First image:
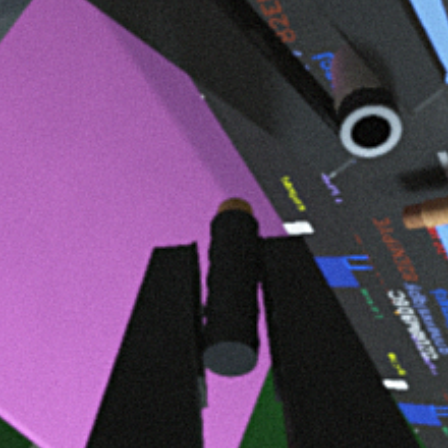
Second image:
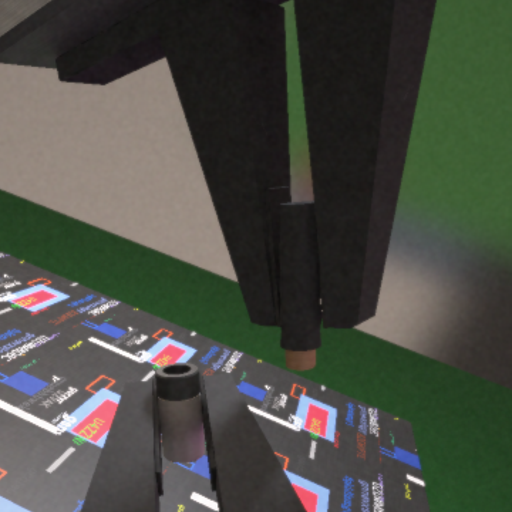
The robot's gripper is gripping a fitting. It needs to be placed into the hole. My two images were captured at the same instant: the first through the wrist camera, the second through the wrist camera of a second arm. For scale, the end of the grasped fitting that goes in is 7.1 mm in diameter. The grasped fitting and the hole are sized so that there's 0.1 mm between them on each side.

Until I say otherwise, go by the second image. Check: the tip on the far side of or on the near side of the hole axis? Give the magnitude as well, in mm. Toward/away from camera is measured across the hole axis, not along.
Near side, 1.4 mm
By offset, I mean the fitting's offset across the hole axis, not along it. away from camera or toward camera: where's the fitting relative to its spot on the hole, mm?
toward camera, 1.4 mm
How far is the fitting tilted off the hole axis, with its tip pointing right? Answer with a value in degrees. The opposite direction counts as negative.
0
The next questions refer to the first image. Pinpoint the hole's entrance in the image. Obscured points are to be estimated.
(370, 132)
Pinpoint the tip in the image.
(235, 210)
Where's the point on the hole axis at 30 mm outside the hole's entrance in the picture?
(391, 244)
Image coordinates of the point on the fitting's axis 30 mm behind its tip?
(231, 325)
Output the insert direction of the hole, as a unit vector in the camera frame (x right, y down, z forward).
[0.04, -0.69, 0.73]
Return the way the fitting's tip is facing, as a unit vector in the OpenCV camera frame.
[0.04, -0.69, 0.72]
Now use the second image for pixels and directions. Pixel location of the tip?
(300, 365)
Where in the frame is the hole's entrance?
(176, 369)
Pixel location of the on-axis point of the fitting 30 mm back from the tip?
(300, 238)
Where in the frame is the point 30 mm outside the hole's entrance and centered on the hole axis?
(166, 248)
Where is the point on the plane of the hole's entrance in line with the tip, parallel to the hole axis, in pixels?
(300, 366)
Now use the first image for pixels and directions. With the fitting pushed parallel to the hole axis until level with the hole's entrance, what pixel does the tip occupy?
(235, 210)
